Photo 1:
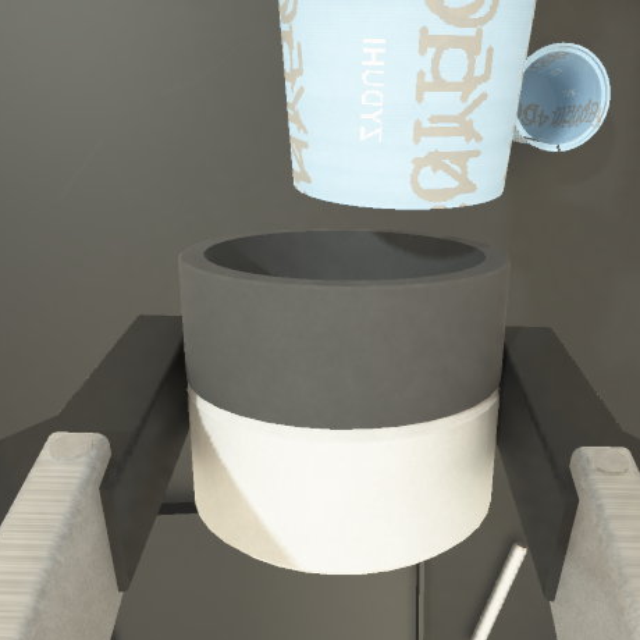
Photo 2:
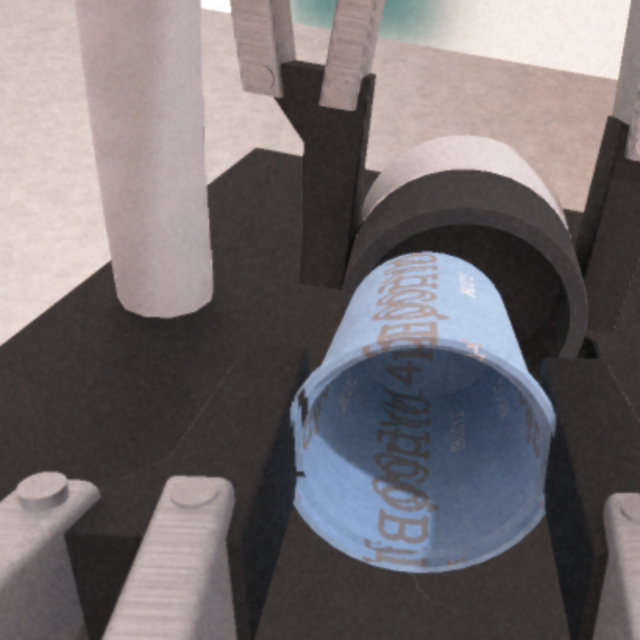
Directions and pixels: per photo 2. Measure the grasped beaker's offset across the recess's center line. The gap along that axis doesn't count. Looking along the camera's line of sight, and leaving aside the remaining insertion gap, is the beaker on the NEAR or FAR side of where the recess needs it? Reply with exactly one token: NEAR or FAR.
NEAR
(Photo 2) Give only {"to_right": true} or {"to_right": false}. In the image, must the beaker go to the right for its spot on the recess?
{"to_right": true}
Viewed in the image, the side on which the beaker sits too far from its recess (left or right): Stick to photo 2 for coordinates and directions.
Left
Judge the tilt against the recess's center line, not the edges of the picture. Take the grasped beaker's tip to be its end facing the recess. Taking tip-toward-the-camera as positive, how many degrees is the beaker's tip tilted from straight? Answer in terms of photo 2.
-7 degrees
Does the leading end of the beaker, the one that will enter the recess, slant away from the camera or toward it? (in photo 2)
away
